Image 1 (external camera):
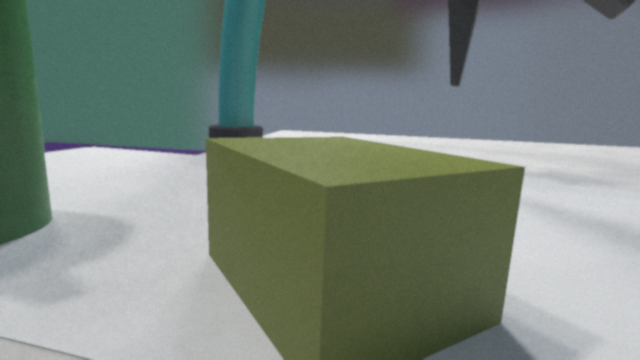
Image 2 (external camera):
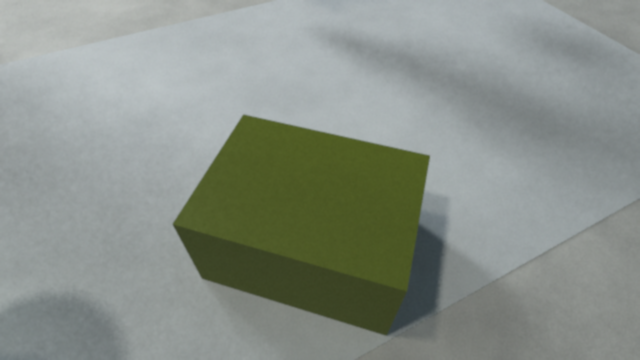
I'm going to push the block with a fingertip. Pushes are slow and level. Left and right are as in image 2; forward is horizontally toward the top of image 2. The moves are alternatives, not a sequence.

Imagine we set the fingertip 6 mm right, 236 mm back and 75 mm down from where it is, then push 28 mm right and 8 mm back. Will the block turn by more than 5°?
No.

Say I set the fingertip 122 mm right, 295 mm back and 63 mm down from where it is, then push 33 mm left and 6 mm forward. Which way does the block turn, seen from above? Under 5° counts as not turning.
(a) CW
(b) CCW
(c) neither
a

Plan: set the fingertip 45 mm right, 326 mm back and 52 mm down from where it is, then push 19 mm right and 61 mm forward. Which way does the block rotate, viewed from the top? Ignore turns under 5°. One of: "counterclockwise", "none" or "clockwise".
none

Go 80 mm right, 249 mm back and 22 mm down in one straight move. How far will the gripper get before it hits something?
All the way

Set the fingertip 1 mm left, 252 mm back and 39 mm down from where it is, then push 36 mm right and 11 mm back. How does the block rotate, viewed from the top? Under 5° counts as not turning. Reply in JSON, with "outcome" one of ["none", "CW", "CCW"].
{"outcome": "CCW"}

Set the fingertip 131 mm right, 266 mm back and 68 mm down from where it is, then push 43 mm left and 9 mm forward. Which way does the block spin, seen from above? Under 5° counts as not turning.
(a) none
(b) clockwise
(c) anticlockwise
a

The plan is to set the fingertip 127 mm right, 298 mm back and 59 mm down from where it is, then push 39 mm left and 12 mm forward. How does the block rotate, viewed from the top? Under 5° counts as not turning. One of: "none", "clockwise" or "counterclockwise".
clockwise

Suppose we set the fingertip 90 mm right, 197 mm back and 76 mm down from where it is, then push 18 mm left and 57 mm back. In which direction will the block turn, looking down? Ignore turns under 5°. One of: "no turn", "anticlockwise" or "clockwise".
clockwise

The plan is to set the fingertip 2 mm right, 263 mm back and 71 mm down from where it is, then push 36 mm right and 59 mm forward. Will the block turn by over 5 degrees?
Yes

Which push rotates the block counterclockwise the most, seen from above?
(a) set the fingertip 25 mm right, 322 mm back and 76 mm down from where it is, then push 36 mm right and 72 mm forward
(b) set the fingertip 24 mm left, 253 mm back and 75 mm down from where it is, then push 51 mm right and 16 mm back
(b)

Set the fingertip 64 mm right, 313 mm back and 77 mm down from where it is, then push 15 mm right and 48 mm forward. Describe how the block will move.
It slides, and turns counterclockwise by about 25° (seen from above).

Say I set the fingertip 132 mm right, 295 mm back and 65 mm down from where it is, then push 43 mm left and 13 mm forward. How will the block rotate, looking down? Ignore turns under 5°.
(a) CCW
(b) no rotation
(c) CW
c
